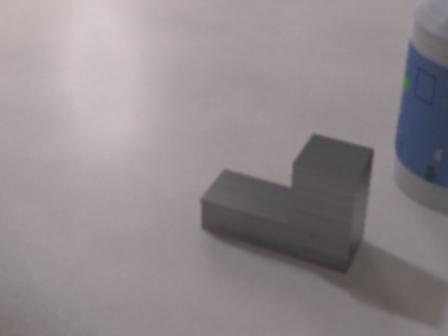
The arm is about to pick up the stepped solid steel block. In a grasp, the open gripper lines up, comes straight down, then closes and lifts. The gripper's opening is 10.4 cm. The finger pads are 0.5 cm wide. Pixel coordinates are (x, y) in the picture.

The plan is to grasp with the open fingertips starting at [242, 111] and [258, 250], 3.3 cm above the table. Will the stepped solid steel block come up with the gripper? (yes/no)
no
